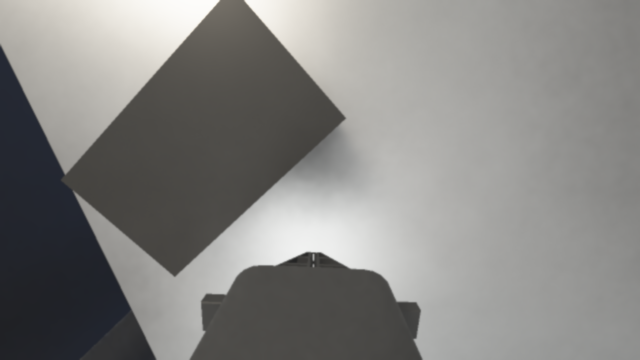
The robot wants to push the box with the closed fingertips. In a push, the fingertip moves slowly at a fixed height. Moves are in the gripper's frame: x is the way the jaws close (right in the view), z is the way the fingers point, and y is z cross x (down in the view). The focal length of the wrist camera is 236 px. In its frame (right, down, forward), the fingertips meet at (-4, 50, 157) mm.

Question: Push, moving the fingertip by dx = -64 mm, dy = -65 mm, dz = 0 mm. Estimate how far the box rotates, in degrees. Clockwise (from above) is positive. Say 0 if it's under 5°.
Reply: 0

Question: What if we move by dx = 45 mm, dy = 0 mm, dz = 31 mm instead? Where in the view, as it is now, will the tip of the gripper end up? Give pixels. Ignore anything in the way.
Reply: (371, 237)

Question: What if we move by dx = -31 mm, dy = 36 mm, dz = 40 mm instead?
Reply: (277, 267)
